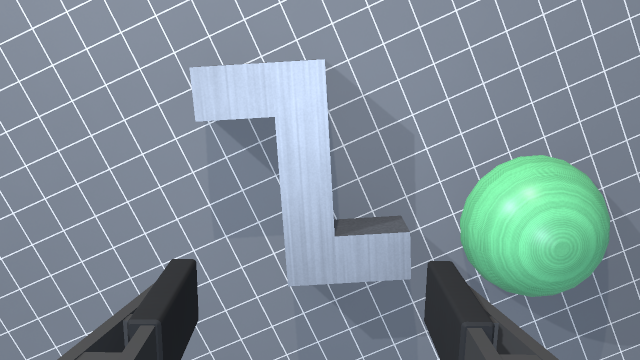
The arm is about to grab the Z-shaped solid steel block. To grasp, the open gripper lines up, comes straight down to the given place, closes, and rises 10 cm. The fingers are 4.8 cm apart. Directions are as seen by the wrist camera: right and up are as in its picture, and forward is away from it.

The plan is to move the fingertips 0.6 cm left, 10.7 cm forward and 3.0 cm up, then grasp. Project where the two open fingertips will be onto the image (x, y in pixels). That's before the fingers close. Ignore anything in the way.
[242, 162] and [359, 163]

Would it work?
Yes.

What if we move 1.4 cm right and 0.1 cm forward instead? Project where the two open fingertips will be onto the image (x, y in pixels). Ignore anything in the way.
[266, 289] and [492, 291]

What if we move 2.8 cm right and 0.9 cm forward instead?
[331, 281] and [541, 283]

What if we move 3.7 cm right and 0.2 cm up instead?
[375, 282] and [601, 284]
